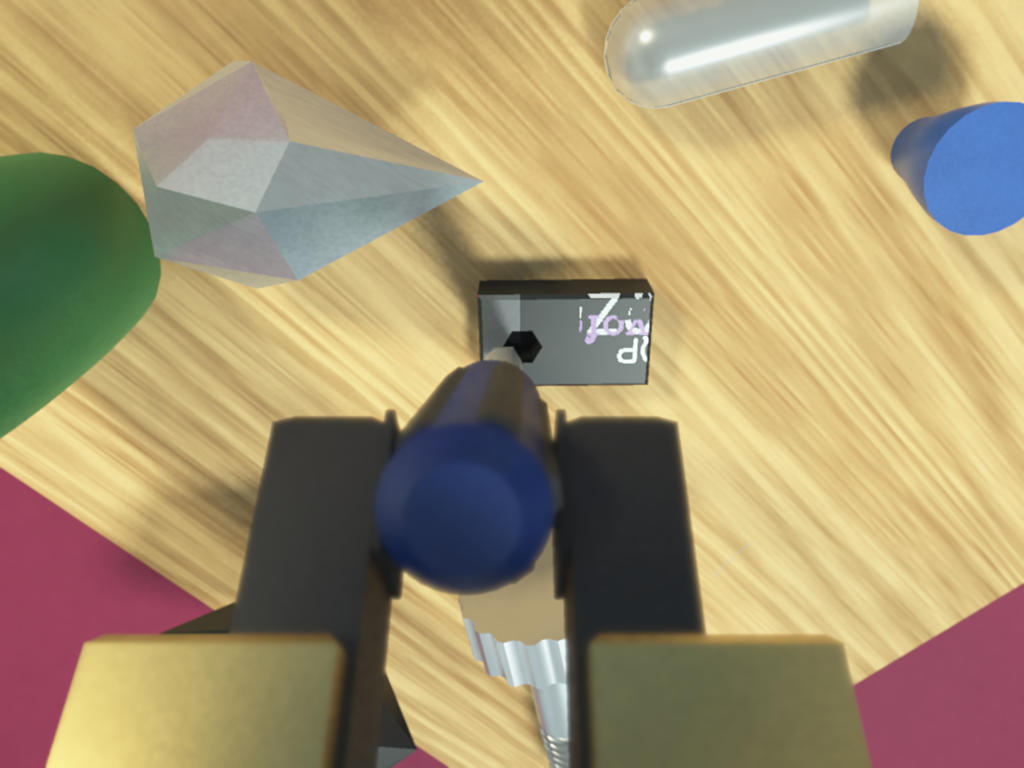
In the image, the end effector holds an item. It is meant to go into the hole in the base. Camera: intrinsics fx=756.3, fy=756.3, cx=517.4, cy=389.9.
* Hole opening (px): [522, 347]
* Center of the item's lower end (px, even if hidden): [503, 363]
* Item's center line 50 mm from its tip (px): [495, 393]
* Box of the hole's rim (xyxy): [503, 330, 541, 363]
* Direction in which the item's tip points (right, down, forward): [0.01, -0.15, 0.99]
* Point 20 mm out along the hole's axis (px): [522, 379]
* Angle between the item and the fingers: 48 degrees
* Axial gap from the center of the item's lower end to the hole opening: 7 mm
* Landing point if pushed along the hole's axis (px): [503, 353]

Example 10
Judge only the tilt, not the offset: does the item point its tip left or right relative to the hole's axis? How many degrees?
Right, 1 degree

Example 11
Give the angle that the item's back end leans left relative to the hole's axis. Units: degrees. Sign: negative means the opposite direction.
+1

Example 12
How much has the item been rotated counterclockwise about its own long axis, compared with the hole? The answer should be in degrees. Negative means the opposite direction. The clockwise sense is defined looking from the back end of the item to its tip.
-1

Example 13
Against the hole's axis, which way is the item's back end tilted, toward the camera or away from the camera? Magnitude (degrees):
Toward, 17 degrees

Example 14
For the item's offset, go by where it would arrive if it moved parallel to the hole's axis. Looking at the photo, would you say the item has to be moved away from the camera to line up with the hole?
No
